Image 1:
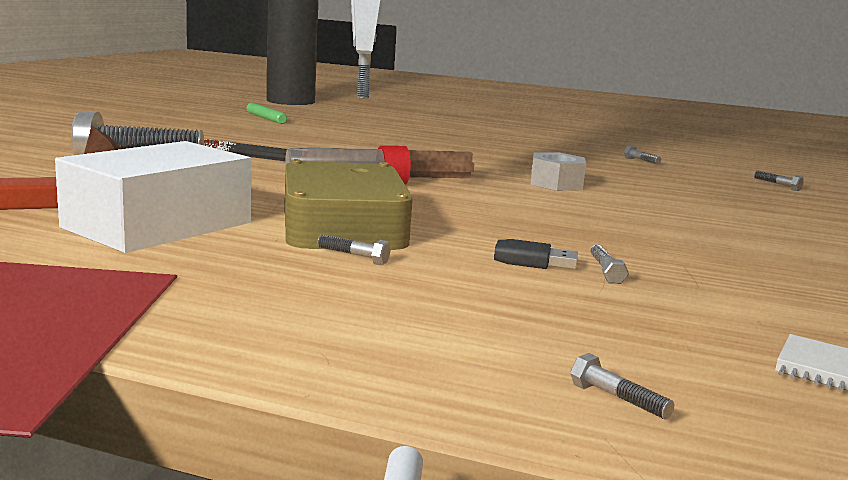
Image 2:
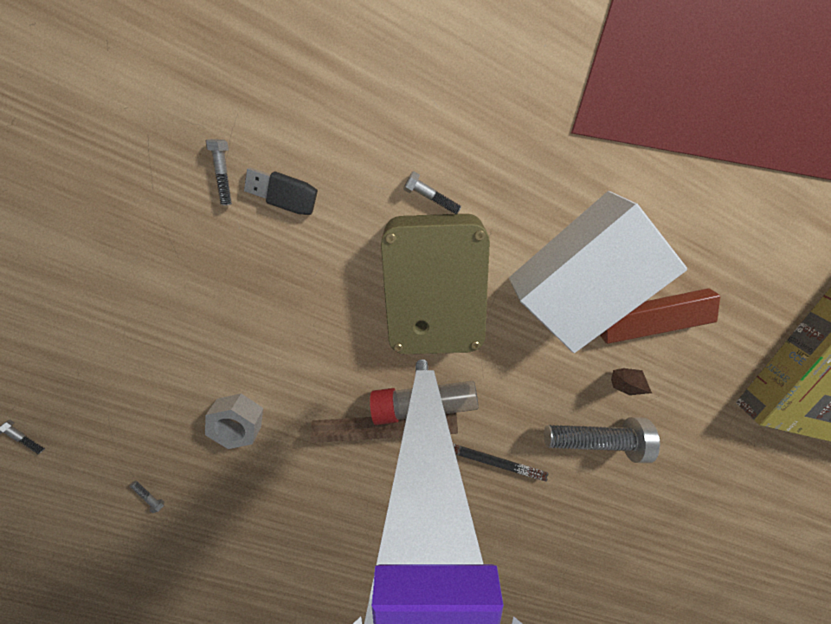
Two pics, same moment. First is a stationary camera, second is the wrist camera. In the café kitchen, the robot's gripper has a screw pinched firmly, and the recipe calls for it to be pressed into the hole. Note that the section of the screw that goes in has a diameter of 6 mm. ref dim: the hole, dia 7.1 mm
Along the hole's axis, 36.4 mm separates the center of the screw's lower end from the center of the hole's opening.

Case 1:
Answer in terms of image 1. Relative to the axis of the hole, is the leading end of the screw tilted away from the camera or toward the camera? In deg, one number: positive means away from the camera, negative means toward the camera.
0
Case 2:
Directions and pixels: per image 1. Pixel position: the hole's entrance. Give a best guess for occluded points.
[359, 170]
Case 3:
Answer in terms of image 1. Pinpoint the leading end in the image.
[363, 97]
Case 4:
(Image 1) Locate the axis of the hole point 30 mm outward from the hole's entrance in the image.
[362, 110]
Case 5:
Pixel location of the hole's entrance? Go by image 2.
[421, 327]
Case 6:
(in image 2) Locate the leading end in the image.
[421, 364]
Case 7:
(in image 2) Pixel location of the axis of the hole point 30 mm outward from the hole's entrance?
[421, 357]
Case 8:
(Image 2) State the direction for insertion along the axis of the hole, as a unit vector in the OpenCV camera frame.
[0.00, -0.47, 0.88]
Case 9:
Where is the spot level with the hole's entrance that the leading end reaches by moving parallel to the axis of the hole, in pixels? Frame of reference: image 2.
[421, 327]
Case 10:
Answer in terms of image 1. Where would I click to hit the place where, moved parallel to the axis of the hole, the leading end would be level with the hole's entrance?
[359, 170]
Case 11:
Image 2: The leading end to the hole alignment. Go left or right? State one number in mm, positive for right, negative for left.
-0.2
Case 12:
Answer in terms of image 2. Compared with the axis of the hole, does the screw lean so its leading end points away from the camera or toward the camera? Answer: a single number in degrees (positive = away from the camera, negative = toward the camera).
0
